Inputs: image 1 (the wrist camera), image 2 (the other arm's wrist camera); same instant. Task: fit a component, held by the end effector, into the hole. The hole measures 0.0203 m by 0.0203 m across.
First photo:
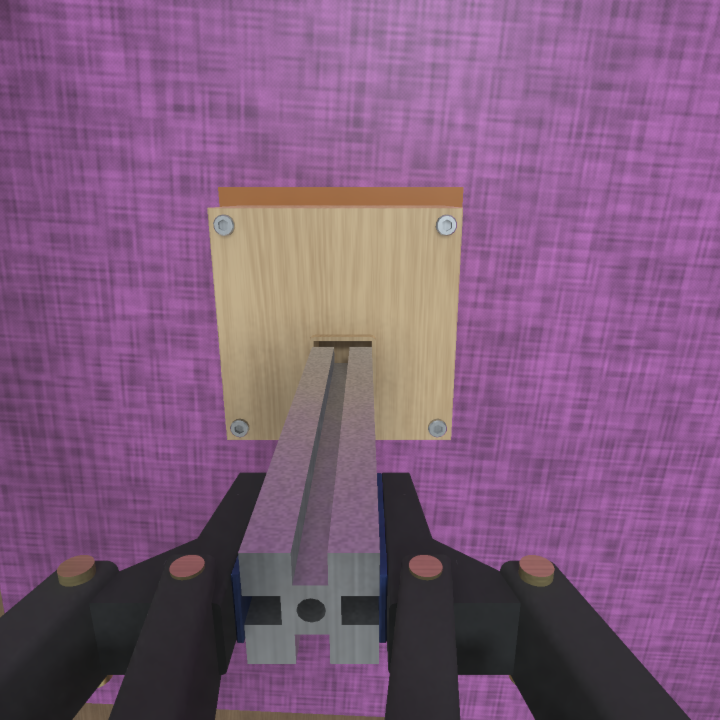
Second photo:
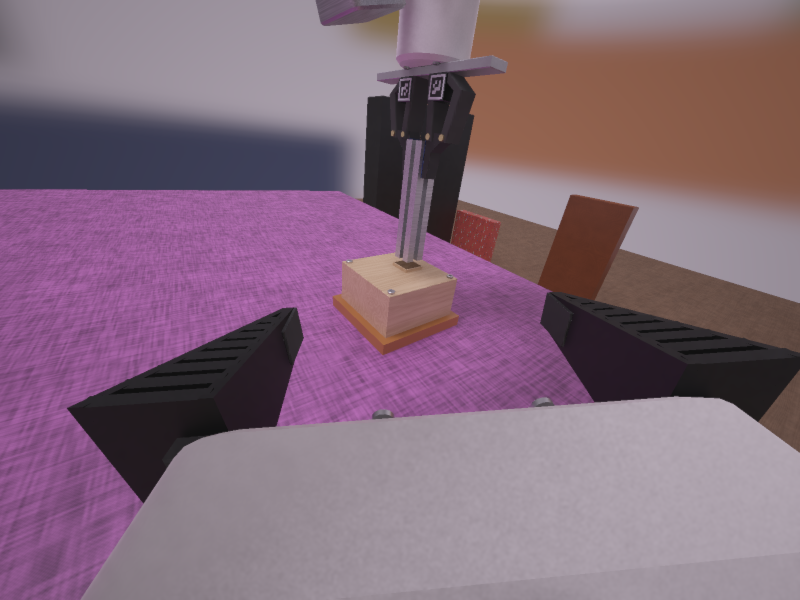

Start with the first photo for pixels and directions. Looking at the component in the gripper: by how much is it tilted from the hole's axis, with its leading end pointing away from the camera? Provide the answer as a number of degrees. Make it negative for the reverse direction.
0
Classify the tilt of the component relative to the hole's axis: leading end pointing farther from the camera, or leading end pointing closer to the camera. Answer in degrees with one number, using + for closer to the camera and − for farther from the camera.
0
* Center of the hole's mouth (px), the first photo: (343, 368)
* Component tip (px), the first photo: (342, 375)
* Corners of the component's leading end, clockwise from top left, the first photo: (312, 347), (371, 347), (371, 402), (313, 402)
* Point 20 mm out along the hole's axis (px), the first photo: (340, 388)
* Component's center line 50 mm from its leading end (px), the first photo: (333, 440)
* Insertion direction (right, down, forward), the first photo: [0.00, -0.30, 0.96]
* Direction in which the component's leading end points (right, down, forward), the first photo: [0.00, -0.30, 0.96]
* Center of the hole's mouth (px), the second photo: (407, 264)
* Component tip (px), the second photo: (408, 257)
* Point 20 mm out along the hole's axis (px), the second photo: (410, 245)
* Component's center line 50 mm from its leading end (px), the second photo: (414, 208)
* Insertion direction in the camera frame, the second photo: [-0.11, 0.88, 0.46]
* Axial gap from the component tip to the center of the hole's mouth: 7.0 mm
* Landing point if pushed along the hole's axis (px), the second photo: (407, 264)
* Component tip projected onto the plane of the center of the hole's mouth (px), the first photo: (343, 368)
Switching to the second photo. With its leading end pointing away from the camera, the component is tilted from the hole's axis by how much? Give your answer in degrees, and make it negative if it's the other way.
0
